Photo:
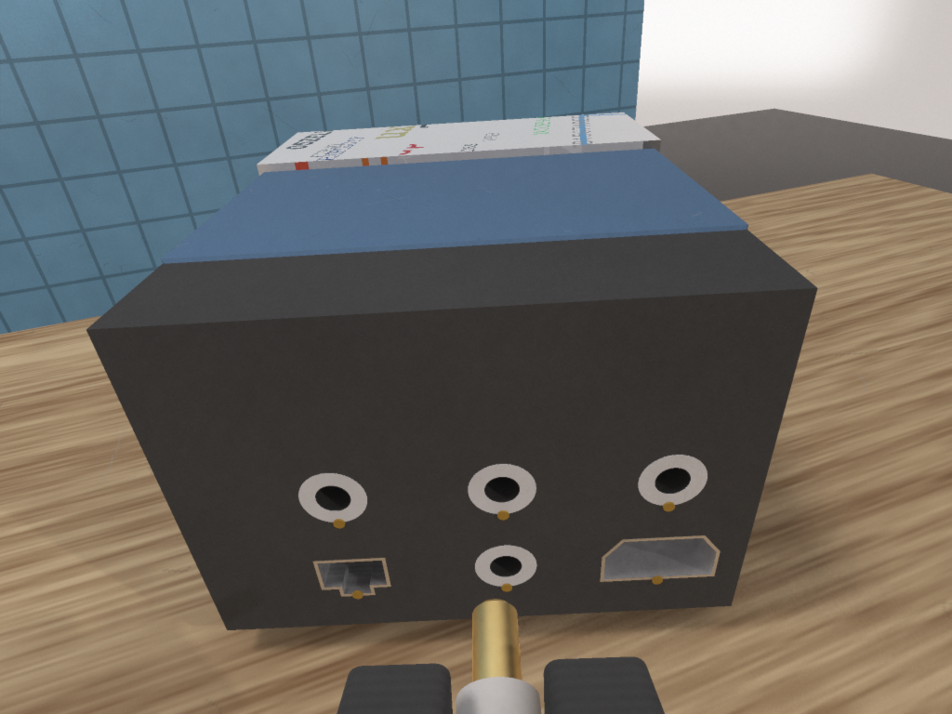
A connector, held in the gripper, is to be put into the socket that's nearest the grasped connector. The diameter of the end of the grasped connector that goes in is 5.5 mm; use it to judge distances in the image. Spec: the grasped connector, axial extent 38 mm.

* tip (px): [494, 608]
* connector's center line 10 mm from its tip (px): [497, 690]
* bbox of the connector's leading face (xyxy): [479, 598, 509, 618]
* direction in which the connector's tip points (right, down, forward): [-0.01, -0.53, 0.85]
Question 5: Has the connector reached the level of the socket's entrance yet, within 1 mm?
no
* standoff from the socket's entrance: 26.1 mm
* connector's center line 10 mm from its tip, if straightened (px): [497, 690]
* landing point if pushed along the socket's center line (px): [488, 464]
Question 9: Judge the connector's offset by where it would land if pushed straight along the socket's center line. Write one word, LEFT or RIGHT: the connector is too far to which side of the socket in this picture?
LEFT
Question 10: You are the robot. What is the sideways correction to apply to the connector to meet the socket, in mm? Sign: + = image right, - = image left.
+2.0 mm
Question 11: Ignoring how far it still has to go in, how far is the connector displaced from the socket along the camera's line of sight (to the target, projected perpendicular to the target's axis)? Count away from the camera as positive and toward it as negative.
-5.7 mm
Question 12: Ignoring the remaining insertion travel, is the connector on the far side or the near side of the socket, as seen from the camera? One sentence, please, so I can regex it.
It is on the near side.
